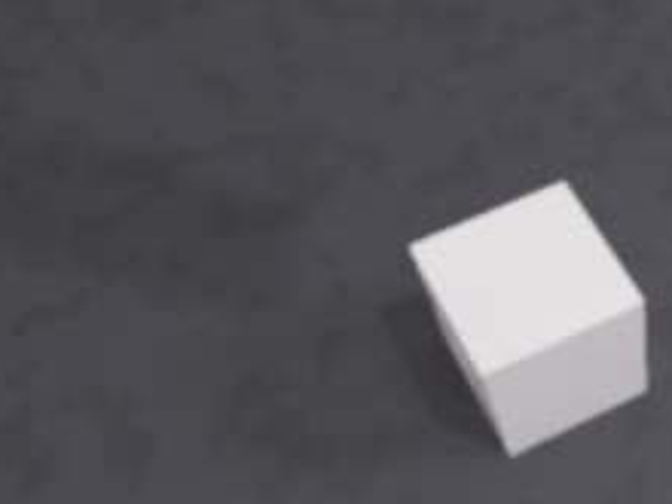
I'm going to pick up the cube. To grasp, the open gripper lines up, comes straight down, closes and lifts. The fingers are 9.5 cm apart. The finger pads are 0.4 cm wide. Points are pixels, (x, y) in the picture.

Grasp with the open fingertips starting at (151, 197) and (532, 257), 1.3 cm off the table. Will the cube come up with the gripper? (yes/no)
no
